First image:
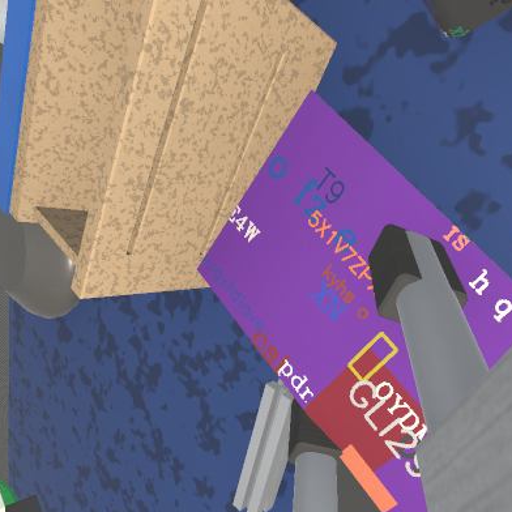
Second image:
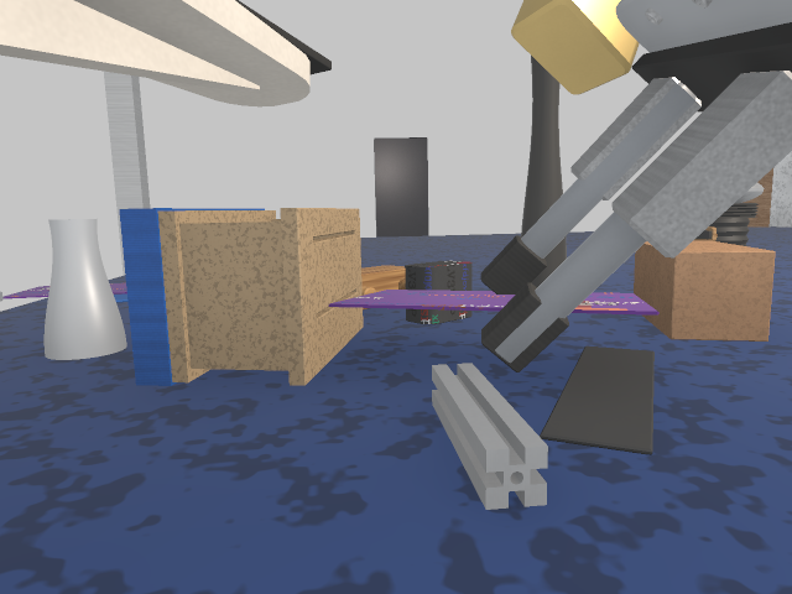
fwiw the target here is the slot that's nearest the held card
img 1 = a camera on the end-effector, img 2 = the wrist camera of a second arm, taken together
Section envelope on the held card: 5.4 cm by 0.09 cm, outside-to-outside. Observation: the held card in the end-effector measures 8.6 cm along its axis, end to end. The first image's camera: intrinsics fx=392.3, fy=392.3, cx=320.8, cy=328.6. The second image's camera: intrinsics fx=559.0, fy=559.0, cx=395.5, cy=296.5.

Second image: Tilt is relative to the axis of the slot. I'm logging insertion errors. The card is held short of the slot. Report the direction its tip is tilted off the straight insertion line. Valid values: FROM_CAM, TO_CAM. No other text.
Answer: FROM_CAM
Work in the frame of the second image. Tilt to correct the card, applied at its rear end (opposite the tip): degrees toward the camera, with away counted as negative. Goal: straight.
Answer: -8°
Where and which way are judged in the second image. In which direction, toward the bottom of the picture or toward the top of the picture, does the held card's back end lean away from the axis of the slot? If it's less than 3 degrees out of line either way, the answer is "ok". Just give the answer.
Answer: ok
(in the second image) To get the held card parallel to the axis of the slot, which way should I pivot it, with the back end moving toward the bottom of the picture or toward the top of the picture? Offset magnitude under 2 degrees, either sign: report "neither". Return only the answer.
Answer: neither
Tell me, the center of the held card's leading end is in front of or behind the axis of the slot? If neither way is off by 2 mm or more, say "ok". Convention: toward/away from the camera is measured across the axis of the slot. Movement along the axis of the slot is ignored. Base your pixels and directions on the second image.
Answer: In front
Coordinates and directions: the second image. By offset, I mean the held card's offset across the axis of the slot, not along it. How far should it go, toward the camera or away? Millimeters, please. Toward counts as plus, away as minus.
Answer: -2.6 mm
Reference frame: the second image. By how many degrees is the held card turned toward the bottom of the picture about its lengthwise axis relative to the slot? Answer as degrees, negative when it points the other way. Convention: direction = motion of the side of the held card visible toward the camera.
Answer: -4
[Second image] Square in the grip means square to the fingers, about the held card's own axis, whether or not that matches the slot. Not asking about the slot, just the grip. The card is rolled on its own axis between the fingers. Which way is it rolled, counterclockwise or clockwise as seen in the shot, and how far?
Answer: Clockwise, 15°
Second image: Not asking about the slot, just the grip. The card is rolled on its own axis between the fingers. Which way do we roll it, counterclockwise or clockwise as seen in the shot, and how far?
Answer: Counterclockwise, 15°
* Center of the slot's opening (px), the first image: [236, 166]
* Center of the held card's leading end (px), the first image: [247, 190]
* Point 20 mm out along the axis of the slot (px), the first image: [288, 208]
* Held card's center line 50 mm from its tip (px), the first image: [378, 339]
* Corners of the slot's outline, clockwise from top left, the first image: [278, 57], [281, 59], [204, 252], [200, 252]
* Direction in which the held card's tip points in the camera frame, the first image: [-0.62, -0.74, 0.26]
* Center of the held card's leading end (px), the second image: [361, 297]
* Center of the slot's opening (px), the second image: [340, 301]
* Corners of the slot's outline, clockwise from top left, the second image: [317, 314], [356, 289], [356, 292], [317, 318]
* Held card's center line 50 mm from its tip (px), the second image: [515, 299]
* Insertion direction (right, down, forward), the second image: [-0.99, 0.00, 0.15]
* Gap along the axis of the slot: 8.0 mm
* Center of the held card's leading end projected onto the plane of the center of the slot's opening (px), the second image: [338, 297]
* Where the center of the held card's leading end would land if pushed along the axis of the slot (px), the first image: [227, 173]
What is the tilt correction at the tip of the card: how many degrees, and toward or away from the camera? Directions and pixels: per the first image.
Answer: 2° away from the camera
